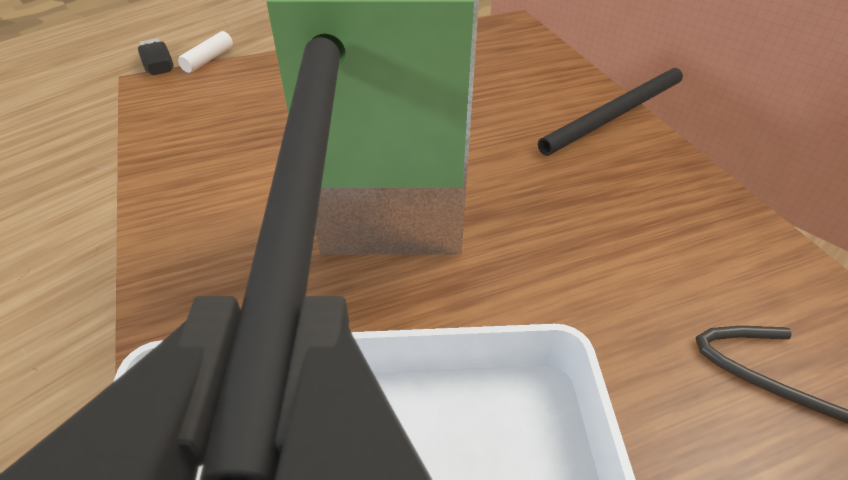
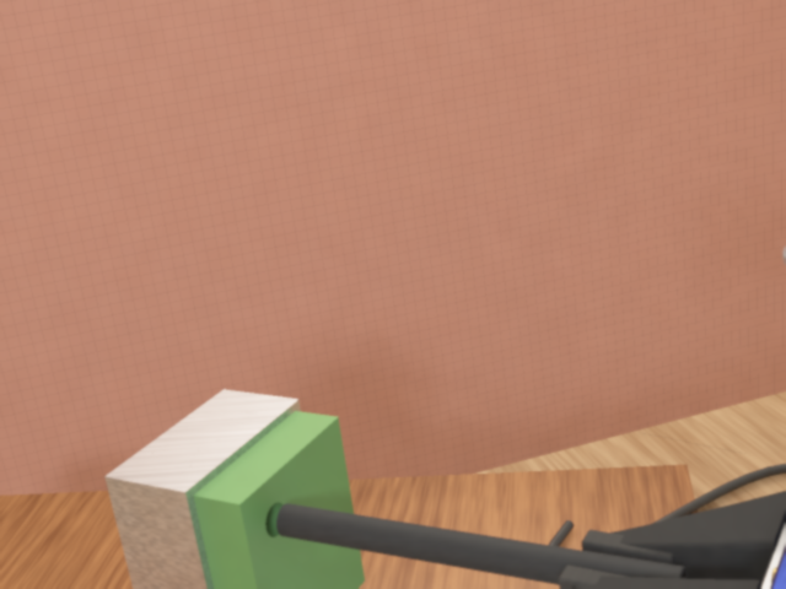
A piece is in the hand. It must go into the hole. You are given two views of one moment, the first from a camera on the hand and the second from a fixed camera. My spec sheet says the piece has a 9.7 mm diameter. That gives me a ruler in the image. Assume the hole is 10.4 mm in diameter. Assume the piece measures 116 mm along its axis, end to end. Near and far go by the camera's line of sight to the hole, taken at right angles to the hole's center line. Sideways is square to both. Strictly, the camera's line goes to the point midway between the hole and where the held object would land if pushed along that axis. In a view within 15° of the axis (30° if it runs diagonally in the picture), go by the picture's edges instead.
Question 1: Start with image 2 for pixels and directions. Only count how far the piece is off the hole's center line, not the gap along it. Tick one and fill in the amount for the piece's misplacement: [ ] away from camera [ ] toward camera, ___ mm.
Toward camera, 1.3 mm
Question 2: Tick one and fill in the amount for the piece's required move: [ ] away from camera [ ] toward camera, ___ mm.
Away from camera, 1.3 mm
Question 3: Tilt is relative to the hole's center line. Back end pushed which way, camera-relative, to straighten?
Toward the camera.
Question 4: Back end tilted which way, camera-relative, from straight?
Away from the camera.
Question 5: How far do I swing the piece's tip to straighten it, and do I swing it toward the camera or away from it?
1.8°, away from the camera
